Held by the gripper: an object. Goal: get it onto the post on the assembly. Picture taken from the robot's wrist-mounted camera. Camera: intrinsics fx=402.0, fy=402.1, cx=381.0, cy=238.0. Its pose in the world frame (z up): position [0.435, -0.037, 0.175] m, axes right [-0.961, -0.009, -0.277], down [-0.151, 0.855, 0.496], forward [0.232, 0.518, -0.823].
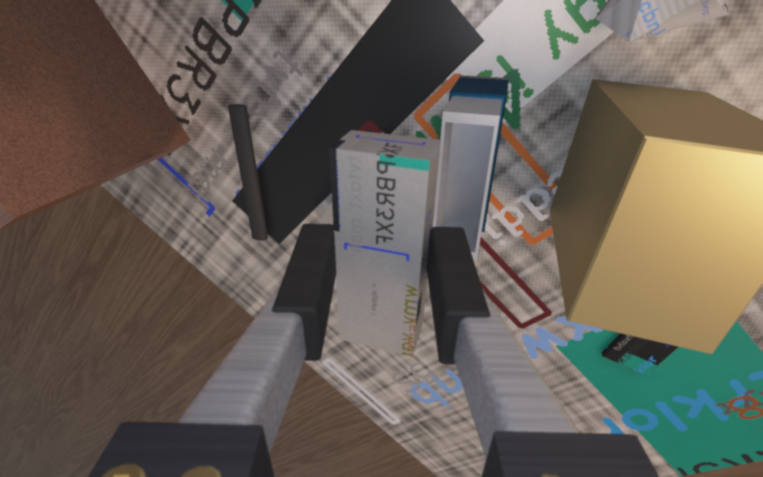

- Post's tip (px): [461, 192]
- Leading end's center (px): [391, 237]
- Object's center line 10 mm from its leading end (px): [380, 258]
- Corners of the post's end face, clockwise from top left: [442, 111], [499, 115], [476, 260], [430, 252]
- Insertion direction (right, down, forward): [0.28, -0.50, 0.82]
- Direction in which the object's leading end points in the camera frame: [0.29, -0.50, 0.82]
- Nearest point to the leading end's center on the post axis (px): [445, 246]
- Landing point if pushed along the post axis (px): [418, 186]
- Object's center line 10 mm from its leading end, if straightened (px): [380, 258]
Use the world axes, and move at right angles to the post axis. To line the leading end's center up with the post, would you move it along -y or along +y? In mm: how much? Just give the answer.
0 mm
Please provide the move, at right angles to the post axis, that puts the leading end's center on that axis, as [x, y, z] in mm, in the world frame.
[-14.0, 0.3, 0.0]
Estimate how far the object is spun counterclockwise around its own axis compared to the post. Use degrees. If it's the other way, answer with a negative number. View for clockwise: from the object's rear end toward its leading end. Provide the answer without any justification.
-0.7
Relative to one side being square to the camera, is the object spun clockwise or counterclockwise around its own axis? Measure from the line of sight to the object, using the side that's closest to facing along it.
Counterclockwise
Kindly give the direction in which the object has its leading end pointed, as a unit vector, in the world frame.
[-0.01, -0.01, -1.00]
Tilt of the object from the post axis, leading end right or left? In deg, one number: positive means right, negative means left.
+0.5
